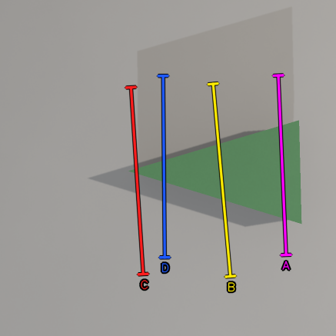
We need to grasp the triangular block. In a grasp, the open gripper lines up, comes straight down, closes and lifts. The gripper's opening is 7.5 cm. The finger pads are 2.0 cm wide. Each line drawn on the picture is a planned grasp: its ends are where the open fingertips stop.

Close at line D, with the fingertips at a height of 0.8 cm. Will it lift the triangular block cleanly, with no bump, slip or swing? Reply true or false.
true
